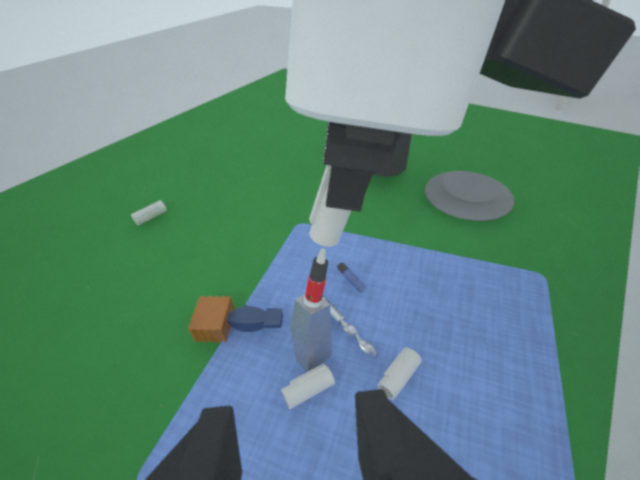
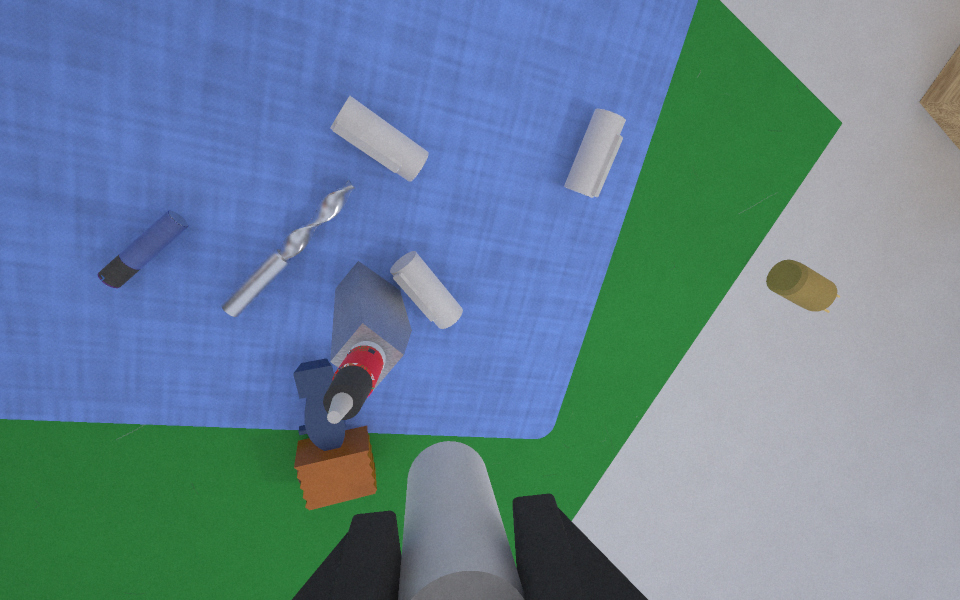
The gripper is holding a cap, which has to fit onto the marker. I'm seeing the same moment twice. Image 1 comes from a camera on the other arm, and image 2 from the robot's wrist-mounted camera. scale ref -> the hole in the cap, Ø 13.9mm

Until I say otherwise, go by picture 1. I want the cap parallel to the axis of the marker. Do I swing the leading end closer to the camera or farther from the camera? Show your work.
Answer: Leading end at (323, 237)
20 mm back along its center line: (334, 208)
If it were straight, that would be at (330, 206)
The difference has a component of 1.1 px closer to the camera
At about 0.82 px/mm, that's 1.1 / 0.82 = 1.3 mm
Its rear end leans asin(1.3 / 20) = 4° that way, so its leading end points farther from the camera
So: closer
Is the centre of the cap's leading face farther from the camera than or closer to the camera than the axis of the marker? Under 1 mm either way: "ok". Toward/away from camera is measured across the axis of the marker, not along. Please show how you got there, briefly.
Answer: Picture 1: leading end at (323, 237), marker at (323, 249)
Picture 2: leading end at (447, 479), marker at (334, 417)
Let g be the gap along the axis, d the offset away from picture 1's camera, and s the offset to the right in picture 1
s ≈ -1.1 mm
In picture 1 it looks 7.5 mm out along the axis: 0.83 g + 0.56 d = 7.5
In picture 2 it looks 28.3 mm across the axis (right is positive): -0.86 d - 0.51 s = 28.3
Solving: g = 30.8 mm, d = -32.3 mm
So: closer
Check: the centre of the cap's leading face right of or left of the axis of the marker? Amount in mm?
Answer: 1.1 mm left
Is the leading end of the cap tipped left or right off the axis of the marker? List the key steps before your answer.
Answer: Leading end at (323, 237)
20 mm back along its center line: (334, 208)
If it were straight, that would be at (330, 206)
The difference has a component of 4.8 px right
At about 1.83 px/mm, that's 4.8 / 1.83 = 2.6 mm
Its rear end leans asin(2.6 / 20) = 7° that way, so its leading end points left
So: left
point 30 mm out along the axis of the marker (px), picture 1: (330, 213)
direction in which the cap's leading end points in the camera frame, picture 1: [-0.28, 0.75, 0.60]
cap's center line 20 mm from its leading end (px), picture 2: (453, 531)
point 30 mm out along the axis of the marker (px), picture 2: (299, 480)
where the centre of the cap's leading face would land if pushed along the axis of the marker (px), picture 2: (449, 417)
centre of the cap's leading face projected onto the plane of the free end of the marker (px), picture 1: (315, 277)
